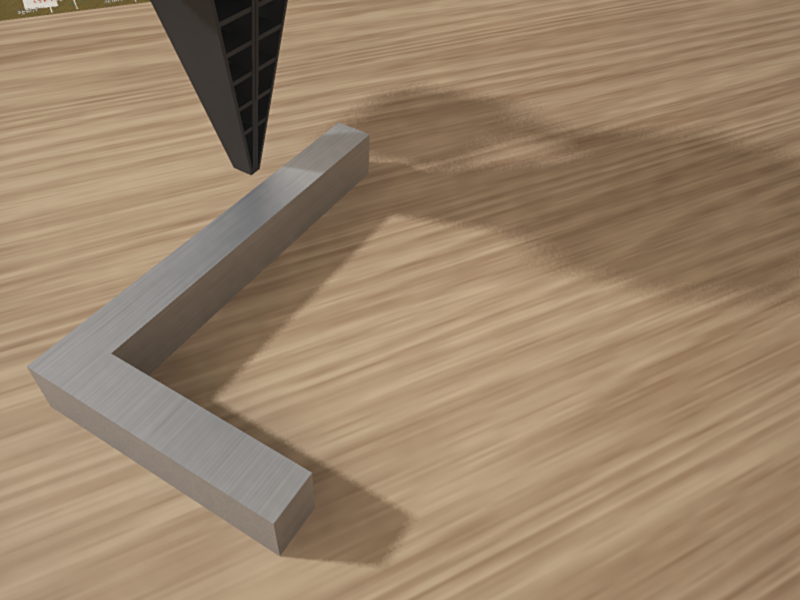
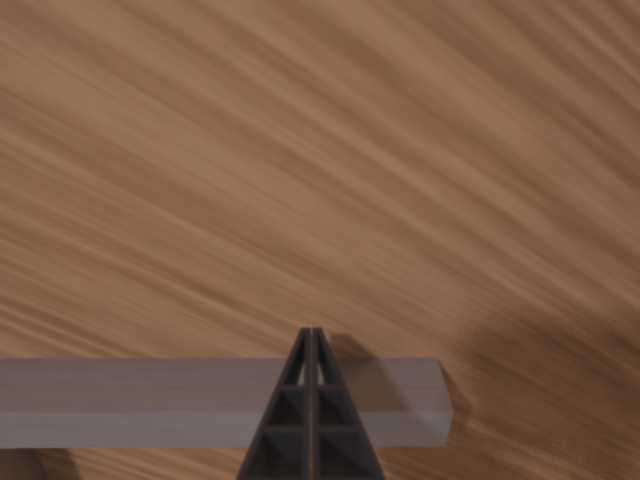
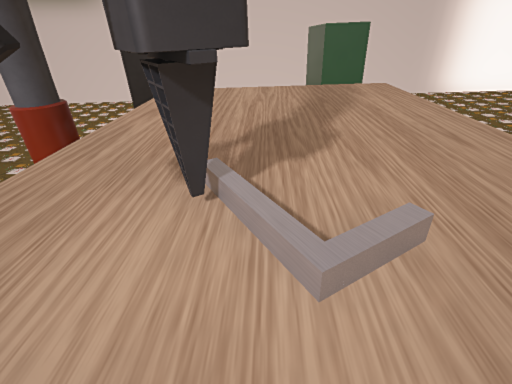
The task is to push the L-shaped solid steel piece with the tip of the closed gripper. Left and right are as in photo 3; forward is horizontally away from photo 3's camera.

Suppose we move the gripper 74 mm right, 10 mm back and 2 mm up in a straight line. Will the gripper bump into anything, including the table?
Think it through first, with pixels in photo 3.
Path of the gripper's tip: [197, 194] to [295, 194]
Height above the table: 12 mm to 14 mm
After 18 mm, a finger hits the L-shaped solid steel piece at [225, 183].
Answer: Yes.
